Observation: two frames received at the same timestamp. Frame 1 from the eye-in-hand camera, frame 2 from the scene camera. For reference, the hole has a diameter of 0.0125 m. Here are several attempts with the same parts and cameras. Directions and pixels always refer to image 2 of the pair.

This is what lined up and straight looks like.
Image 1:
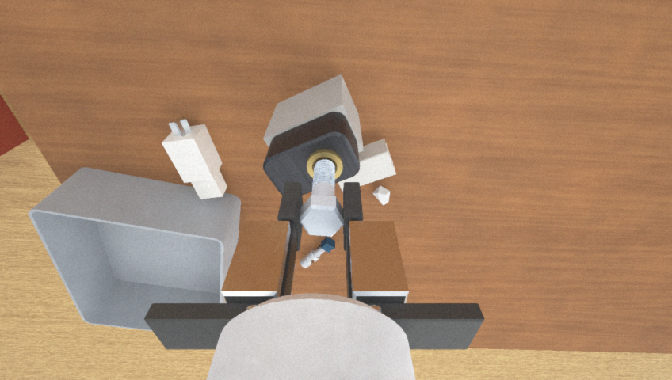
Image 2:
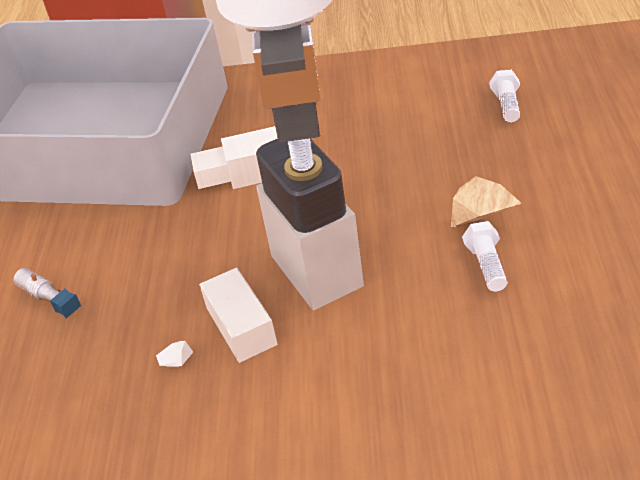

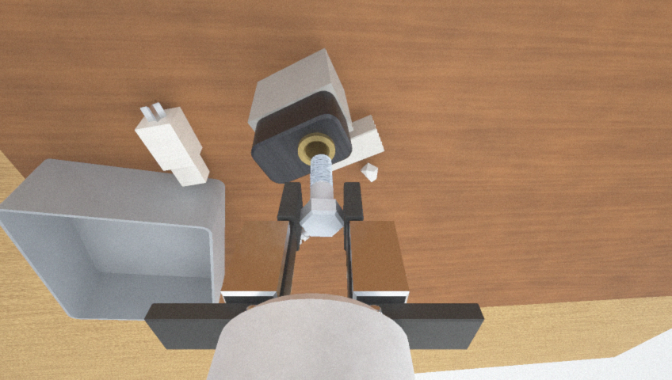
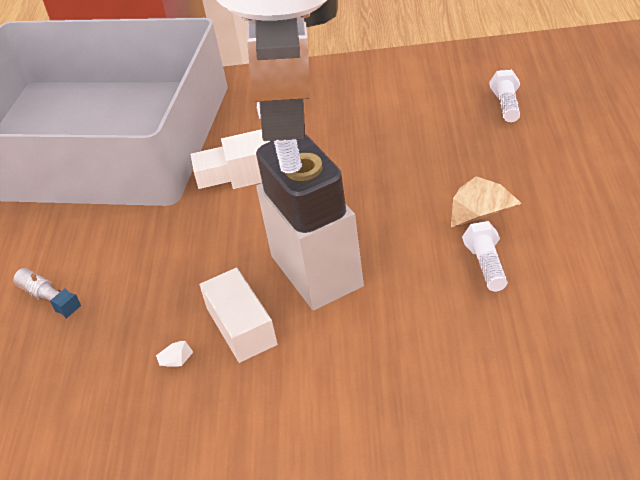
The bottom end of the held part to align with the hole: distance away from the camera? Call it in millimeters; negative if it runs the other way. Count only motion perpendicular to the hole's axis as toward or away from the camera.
1.9
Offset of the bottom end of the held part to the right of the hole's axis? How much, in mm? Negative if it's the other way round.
-6.5
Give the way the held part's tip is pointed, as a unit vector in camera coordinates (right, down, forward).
[0.16, 0.74, 0.66]

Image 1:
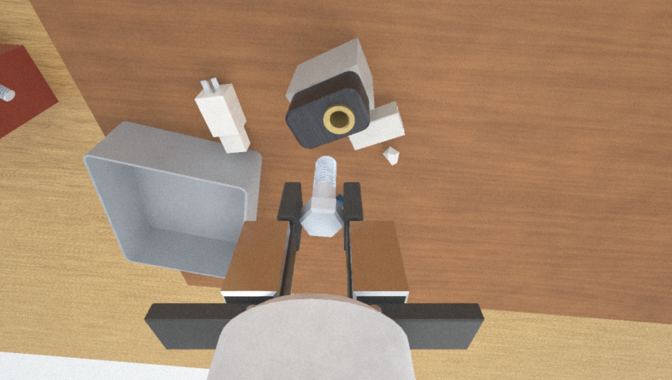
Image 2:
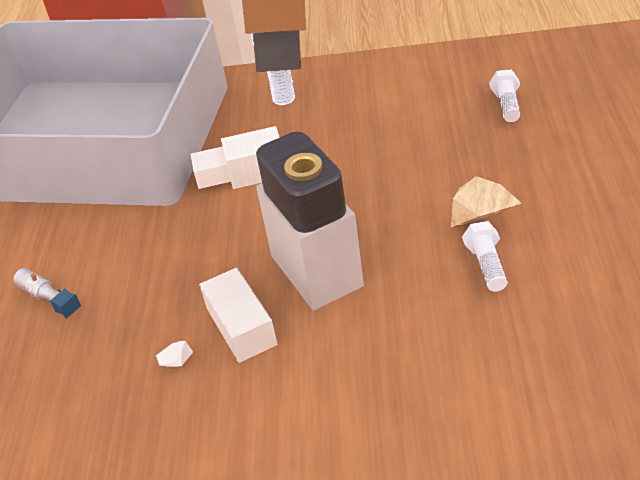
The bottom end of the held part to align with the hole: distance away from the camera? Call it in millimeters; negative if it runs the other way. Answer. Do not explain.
-5.3
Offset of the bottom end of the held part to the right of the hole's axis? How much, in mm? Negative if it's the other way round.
-4.0
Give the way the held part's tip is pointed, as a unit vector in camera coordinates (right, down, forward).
[0.12, 0.69, 0.71]

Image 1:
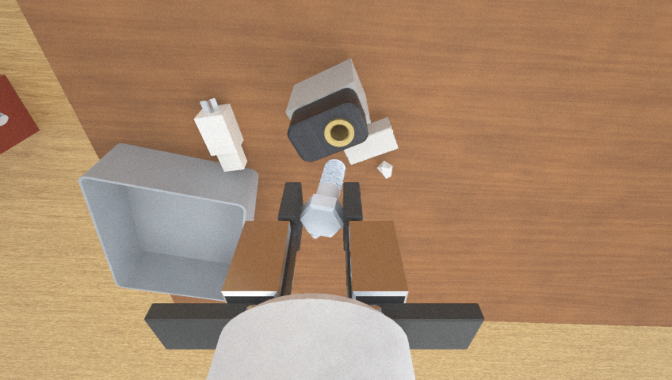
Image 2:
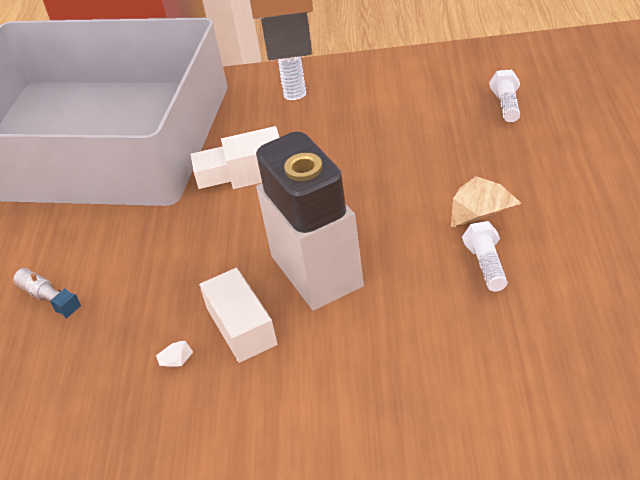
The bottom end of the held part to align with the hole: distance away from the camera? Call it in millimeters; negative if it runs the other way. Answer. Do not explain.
-2.4
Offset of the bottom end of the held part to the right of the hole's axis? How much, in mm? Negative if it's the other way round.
1.9
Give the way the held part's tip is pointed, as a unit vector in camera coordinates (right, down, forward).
[0.12, 0.81, 0.57]

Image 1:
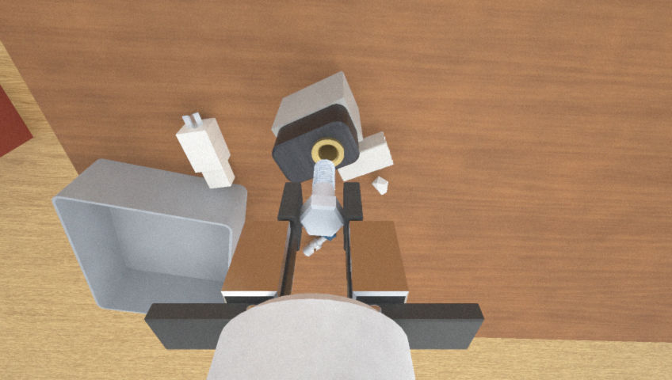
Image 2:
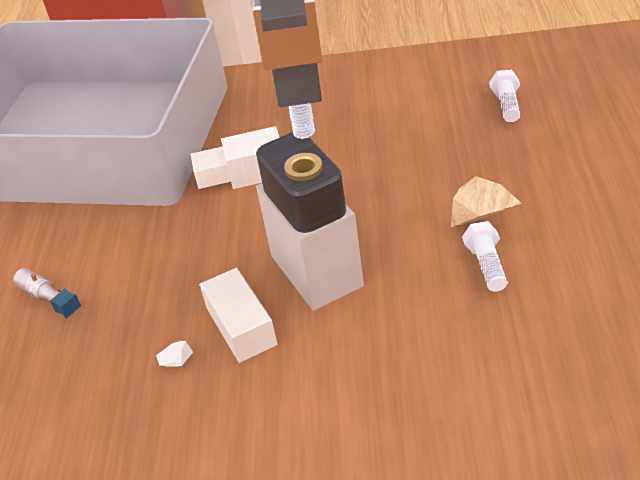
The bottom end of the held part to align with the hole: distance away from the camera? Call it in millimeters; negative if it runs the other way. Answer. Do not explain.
-1.1
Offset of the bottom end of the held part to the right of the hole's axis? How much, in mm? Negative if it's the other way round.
3.4
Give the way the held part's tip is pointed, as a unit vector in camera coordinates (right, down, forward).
[0.12, 0.72, 0.68]

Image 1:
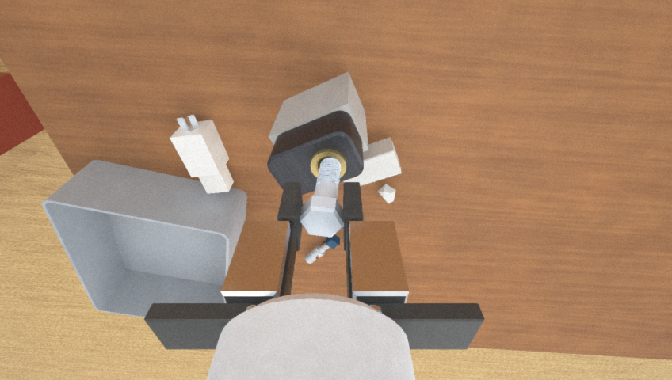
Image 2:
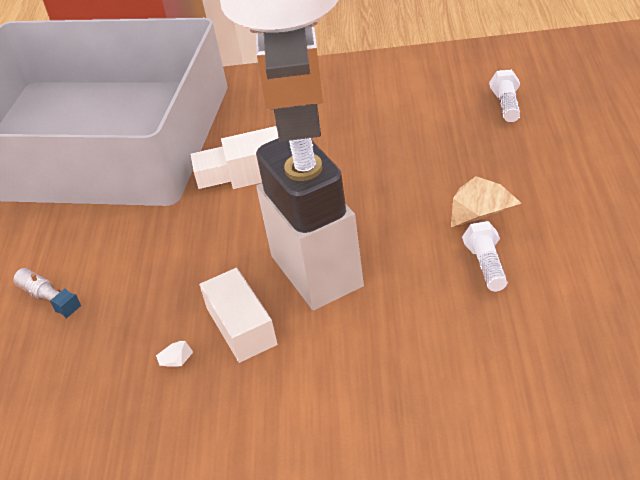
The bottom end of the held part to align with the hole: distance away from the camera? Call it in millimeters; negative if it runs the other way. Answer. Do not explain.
1.5
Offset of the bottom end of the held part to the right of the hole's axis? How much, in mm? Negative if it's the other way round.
1.2
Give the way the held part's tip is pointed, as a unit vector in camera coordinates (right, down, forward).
[0.15, 0.75, 0.65]
